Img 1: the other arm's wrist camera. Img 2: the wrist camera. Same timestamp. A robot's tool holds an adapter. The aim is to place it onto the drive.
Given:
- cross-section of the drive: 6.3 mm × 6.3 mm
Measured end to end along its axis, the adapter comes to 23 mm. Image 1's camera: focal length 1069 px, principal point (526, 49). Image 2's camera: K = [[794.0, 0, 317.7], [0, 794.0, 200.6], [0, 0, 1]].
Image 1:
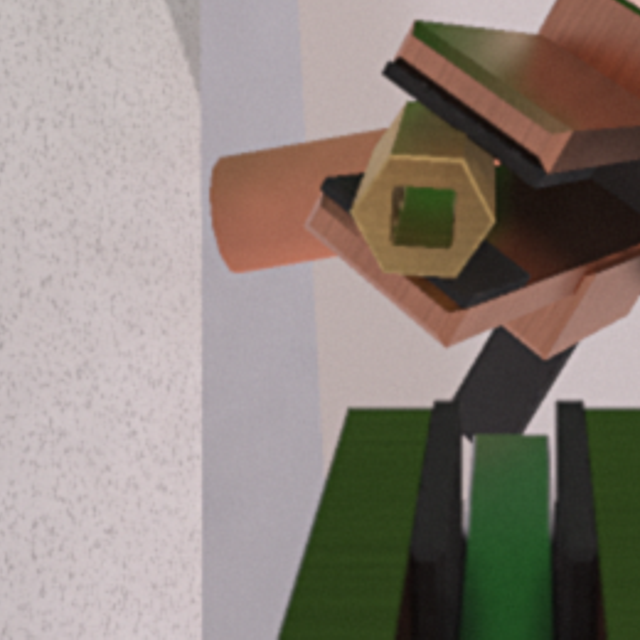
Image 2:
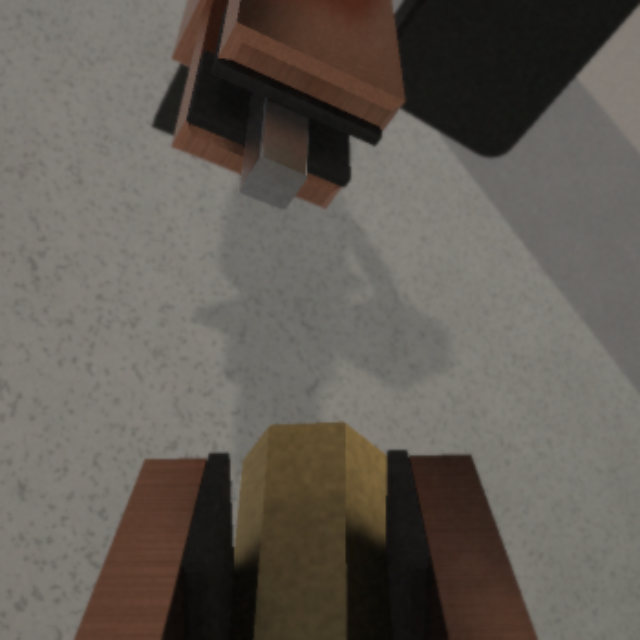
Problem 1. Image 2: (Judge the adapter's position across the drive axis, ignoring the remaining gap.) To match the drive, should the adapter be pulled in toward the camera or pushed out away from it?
Pulled in
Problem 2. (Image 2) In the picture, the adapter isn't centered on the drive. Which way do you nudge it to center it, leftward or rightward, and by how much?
Leftward, 5.9 mm
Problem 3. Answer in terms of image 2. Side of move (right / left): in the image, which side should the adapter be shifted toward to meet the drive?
Left
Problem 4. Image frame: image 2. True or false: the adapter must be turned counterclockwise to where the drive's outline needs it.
False
